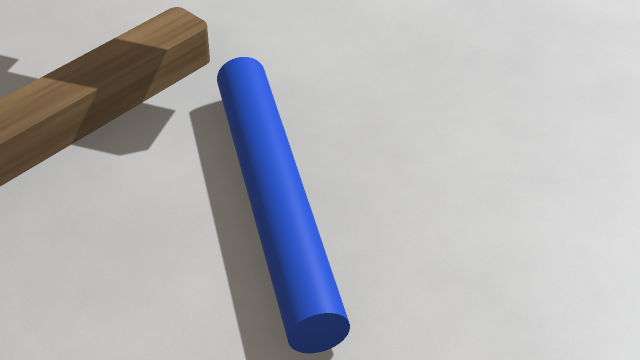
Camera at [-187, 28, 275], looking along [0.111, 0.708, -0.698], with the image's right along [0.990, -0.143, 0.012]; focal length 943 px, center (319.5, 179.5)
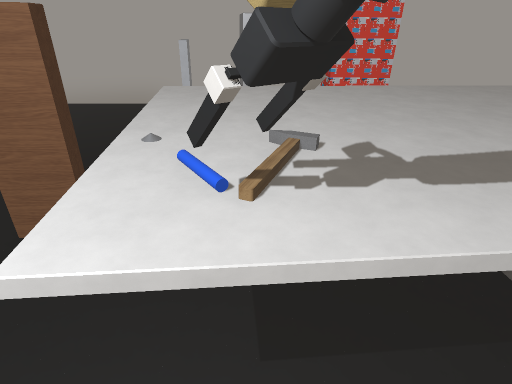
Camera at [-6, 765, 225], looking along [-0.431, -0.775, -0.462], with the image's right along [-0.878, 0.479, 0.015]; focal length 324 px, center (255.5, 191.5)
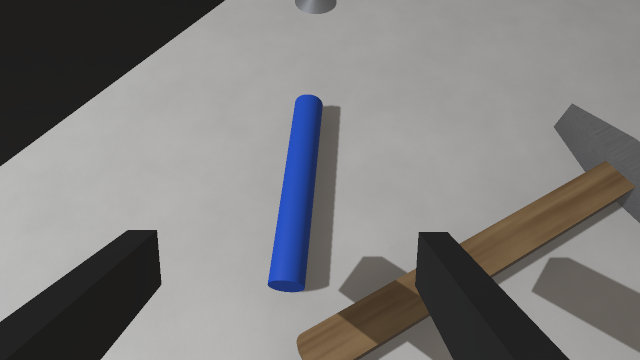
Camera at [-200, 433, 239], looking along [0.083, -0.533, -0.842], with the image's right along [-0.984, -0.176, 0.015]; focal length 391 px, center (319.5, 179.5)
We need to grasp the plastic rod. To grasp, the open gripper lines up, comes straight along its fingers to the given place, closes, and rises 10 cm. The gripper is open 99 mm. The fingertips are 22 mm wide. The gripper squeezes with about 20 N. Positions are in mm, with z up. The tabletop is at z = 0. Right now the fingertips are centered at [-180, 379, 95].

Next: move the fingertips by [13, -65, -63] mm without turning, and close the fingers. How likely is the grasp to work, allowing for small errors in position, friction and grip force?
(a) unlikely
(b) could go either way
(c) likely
a

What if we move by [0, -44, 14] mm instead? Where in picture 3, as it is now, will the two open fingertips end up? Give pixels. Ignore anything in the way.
[190, 146] and [428, 148]

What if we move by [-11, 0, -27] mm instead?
[204, 284] and [427, 285]

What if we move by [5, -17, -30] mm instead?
[184, 245] and [392, 246]
